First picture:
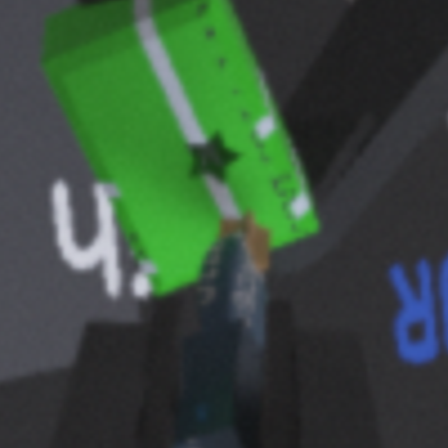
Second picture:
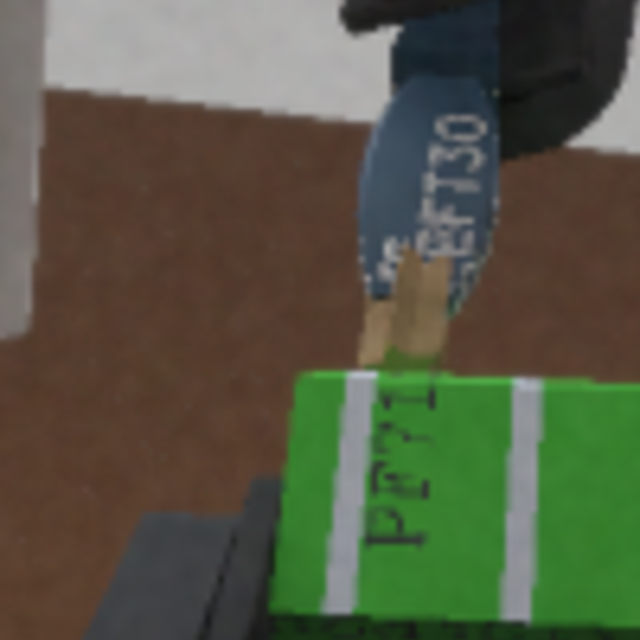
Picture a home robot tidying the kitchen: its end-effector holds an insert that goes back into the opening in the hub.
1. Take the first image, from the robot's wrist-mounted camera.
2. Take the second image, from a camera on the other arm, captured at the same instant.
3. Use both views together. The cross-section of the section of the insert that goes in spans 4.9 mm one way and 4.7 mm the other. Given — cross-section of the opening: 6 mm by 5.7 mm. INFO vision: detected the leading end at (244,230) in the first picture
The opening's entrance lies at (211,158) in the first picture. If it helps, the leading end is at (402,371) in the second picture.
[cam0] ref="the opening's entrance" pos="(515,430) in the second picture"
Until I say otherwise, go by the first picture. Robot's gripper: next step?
Tilt the insert's rear end 8° right, pivoting on its leading end. Shift the insert 2 mm left and 6 mm closer to the camera. Then slide it straight in.
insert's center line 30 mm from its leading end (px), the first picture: (222,397)
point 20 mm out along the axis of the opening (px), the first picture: (225,248)
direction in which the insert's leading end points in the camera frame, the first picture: [0.04, -0.43, 0.90]
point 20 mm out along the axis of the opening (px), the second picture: (529,160)
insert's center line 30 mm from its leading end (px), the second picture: (452,36)
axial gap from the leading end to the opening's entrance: 4 mm
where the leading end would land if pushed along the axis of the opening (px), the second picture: (398,422)
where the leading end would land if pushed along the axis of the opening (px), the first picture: (241,215)
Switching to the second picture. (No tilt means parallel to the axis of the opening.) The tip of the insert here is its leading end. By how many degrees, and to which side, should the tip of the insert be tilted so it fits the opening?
2° to the right
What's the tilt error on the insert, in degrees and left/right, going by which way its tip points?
2° left
